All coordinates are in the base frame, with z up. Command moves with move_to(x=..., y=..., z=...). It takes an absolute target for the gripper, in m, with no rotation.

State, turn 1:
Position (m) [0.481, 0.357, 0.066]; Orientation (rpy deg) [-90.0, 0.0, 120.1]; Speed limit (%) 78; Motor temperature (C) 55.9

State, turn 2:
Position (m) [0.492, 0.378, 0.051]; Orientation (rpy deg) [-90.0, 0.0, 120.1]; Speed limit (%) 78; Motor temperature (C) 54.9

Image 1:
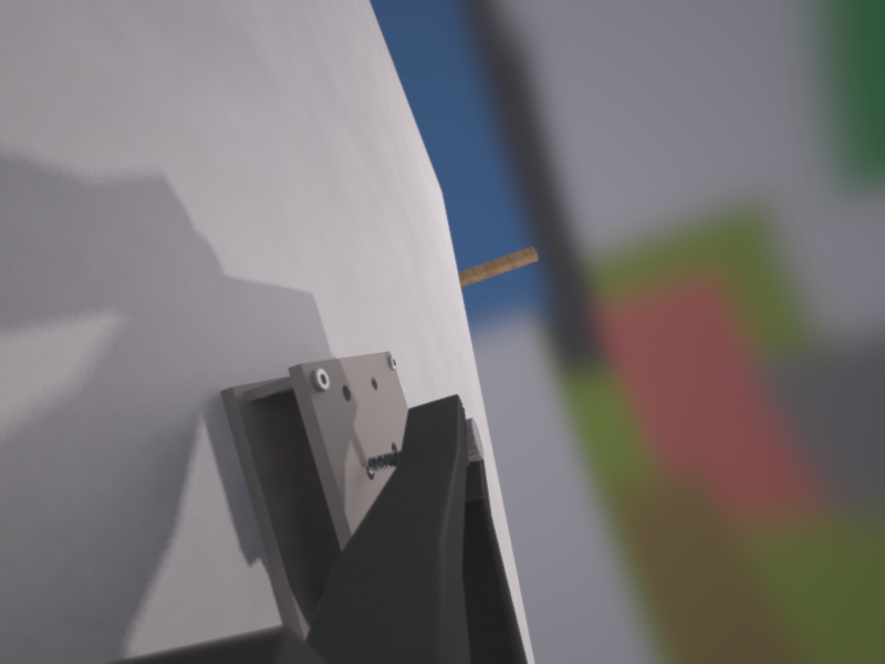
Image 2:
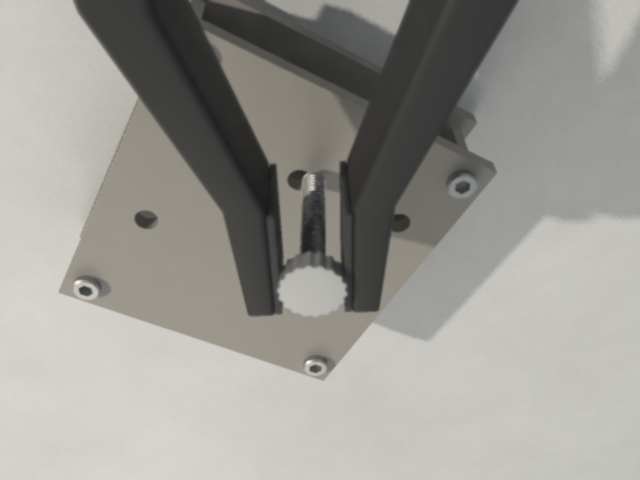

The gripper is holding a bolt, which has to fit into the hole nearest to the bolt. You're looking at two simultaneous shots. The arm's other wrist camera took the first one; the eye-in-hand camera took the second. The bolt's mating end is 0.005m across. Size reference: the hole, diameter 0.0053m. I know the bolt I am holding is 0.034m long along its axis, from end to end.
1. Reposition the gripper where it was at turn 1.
move_to(x=0.481, y=0.357, z=0.066)

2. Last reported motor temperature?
54.9 C

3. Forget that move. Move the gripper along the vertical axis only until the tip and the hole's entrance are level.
move_to(x=0.492, y=0.378, z=0.049)
